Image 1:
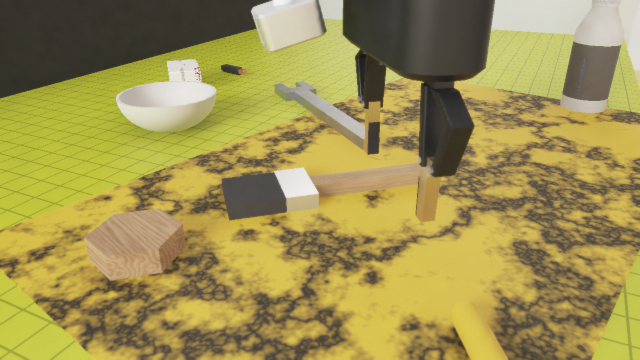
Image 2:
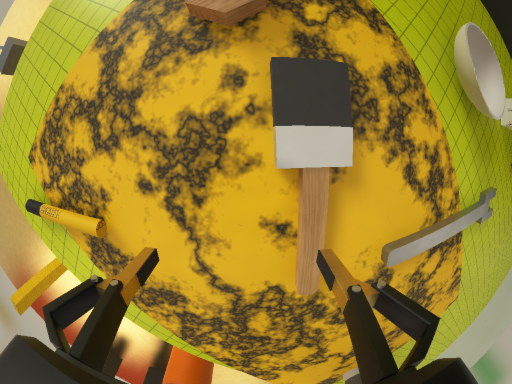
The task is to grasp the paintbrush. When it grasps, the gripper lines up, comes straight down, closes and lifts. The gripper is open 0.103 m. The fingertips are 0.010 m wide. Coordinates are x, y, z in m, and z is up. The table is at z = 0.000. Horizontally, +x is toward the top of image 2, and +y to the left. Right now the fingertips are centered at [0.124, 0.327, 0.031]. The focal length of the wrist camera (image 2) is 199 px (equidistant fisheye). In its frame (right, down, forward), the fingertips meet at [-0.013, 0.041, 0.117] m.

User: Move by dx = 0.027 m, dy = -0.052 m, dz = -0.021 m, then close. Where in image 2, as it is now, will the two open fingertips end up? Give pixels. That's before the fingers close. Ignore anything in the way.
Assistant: [236, 205] and [375, 203]

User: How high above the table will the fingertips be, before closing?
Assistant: 0.010 m

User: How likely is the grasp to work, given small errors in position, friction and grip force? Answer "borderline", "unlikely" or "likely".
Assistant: borderline

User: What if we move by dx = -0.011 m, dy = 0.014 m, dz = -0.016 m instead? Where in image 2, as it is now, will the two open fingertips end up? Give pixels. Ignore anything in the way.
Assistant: [153, 254] and [290, 258]

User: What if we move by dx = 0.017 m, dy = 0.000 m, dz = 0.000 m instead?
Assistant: [153, 231] and [320, 232]

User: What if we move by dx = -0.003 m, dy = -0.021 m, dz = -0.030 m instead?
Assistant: [198, 238] and [329, 236]

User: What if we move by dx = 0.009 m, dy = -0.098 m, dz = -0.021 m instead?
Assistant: [303, 228] and [410, 220]

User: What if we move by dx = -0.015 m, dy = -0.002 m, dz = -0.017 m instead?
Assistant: [173, 259] and [309, 260]

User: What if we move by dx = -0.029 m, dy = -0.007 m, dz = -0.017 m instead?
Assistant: [182, 273] and [313, 273]

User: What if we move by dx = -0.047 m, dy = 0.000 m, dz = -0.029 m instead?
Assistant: [182, 280] and [299, 281]
